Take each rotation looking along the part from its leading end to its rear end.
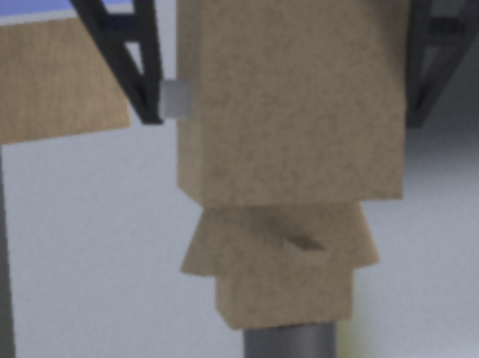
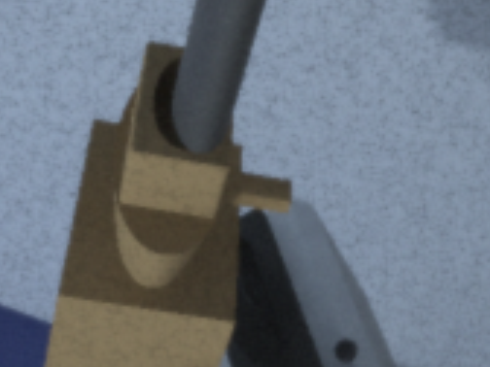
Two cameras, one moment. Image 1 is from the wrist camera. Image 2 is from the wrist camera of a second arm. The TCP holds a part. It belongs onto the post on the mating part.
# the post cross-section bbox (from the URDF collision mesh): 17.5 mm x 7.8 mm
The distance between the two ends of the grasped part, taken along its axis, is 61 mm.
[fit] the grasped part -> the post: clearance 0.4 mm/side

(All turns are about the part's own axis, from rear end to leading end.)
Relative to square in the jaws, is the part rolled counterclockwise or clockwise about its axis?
clockwise
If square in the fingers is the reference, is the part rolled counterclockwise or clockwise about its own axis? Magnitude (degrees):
18 deg clockwise
